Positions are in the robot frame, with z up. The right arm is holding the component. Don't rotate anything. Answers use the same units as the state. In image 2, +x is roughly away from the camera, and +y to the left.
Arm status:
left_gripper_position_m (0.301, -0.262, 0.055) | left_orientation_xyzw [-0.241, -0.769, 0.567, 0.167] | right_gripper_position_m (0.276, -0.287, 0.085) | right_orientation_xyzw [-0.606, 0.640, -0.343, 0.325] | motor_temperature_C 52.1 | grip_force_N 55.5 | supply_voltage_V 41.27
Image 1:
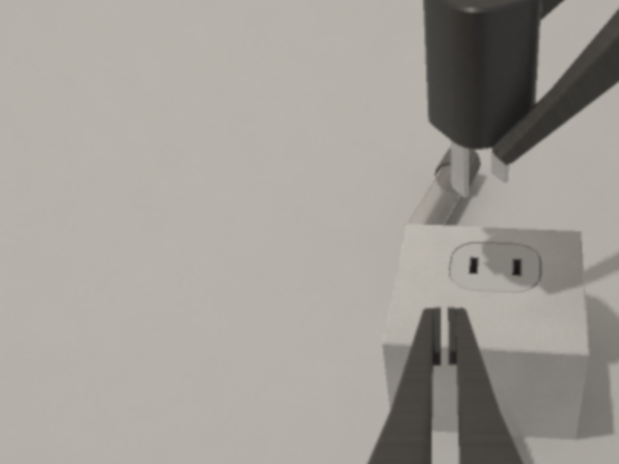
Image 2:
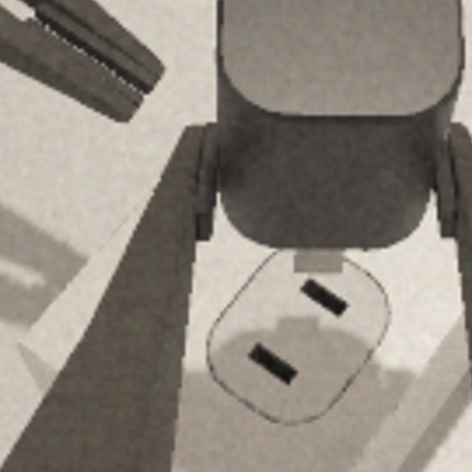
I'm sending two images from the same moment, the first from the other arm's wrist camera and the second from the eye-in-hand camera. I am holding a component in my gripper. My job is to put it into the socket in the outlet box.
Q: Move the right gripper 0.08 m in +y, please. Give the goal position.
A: (0.276, -0.207, 0.085)
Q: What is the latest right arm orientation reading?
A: [-0.606, 0.640, -0.343, 0.325]
